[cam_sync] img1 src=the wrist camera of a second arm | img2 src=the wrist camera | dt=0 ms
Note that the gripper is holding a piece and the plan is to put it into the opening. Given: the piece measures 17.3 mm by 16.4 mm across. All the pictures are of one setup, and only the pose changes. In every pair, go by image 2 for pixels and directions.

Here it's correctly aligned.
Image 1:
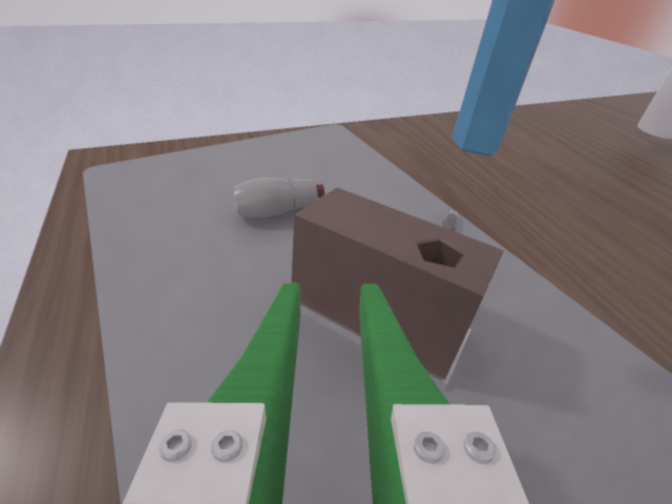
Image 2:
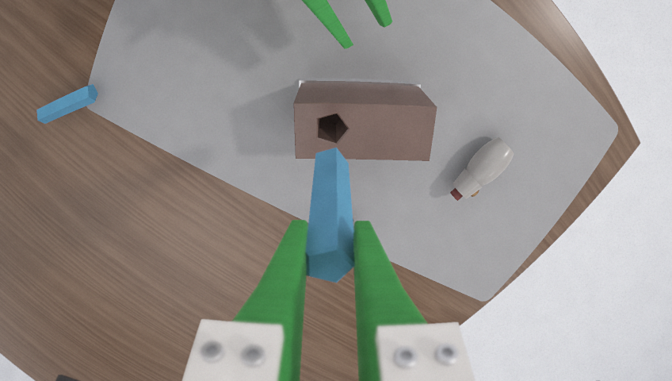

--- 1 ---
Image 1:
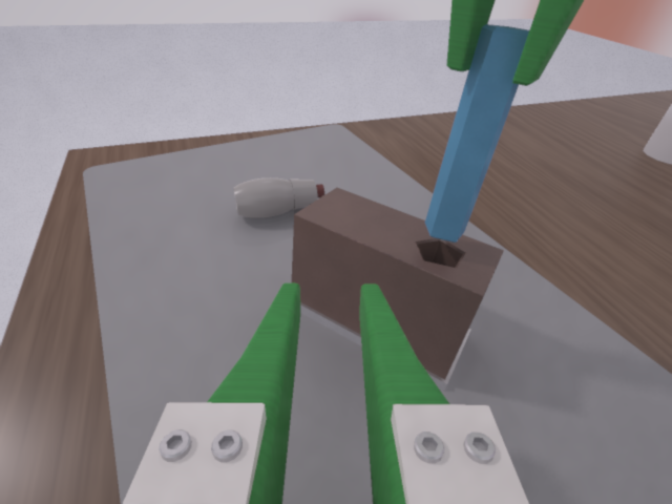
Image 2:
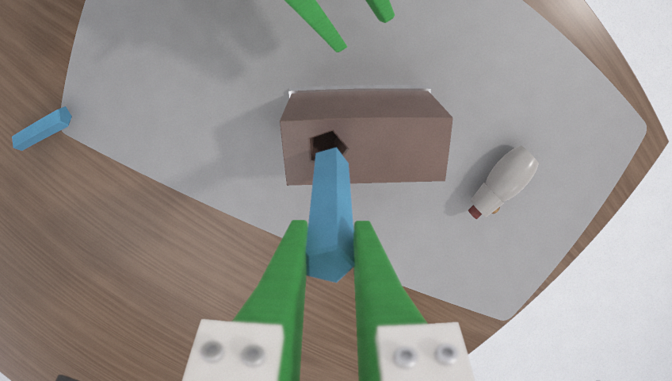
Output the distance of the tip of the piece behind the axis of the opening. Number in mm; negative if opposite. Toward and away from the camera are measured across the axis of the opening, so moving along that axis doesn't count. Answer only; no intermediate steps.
+3.4
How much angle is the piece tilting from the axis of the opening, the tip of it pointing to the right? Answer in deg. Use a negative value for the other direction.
0
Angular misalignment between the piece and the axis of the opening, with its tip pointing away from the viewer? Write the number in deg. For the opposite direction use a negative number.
0
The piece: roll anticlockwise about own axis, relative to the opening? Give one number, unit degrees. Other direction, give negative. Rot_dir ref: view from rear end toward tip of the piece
-3
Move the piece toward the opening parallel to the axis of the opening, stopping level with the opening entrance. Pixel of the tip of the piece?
[330, 155]

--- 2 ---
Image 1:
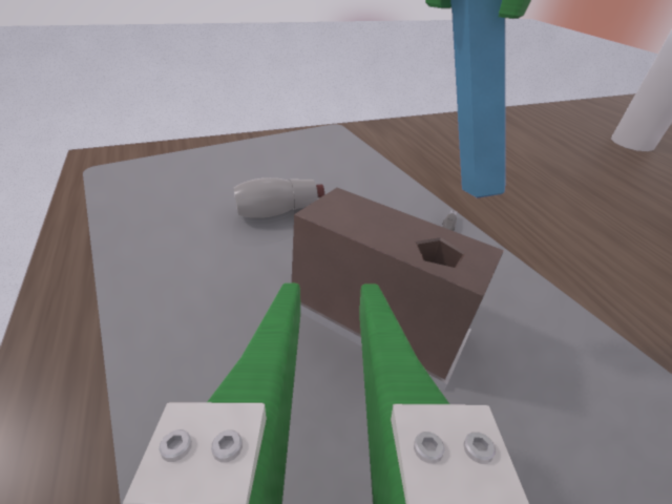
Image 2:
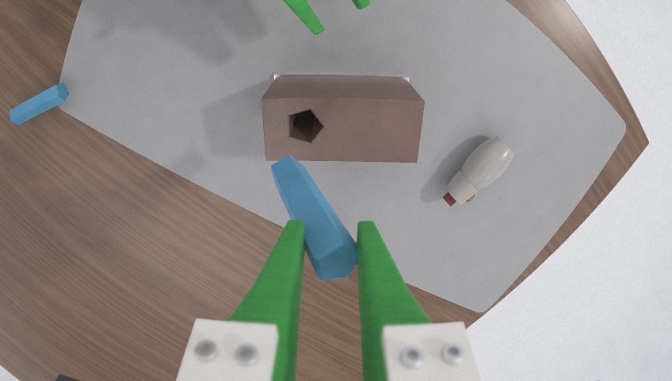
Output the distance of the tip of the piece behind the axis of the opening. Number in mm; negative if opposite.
+14.3
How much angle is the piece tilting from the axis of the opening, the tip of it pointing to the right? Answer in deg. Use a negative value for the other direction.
-18
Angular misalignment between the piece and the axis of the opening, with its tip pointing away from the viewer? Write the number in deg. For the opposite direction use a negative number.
+8
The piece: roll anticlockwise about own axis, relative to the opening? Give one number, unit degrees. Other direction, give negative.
+9
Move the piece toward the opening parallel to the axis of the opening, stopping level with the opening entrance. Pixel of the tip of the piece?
[292, 148]

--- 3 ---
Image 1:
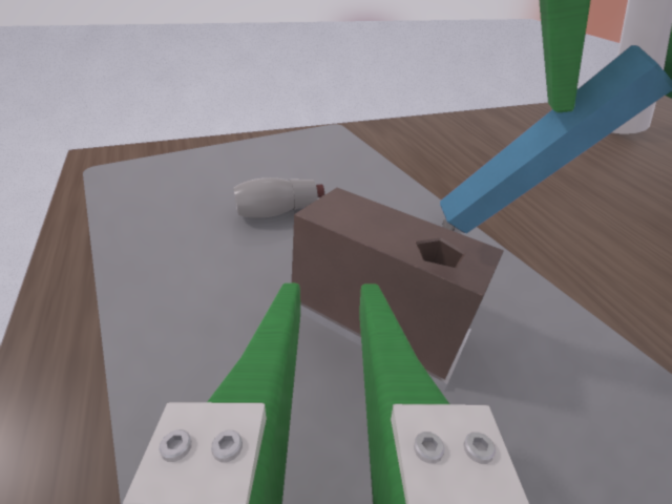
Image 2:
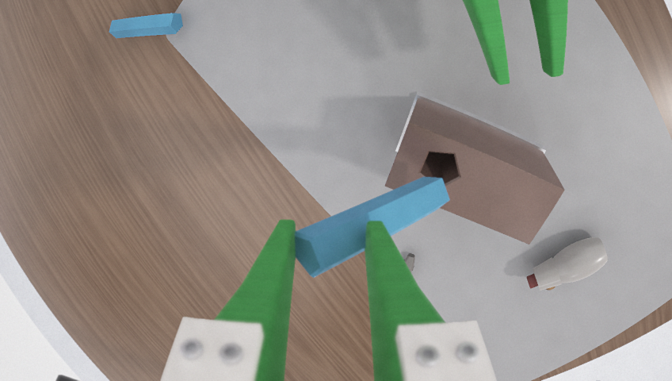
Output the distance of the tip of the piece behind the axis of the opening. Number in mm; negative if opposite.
+5.0
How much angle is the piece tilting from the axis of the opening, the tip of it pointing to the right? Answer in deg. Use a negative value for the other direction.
+31
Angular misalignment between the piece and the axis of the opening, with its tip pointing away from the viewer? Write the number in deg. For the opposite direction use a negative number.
+5
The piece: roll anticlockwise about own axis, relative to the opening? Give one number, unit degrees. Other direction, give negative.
+14
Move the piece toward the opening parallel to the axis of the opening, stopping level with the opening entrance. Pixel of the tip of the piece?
[436, 177]
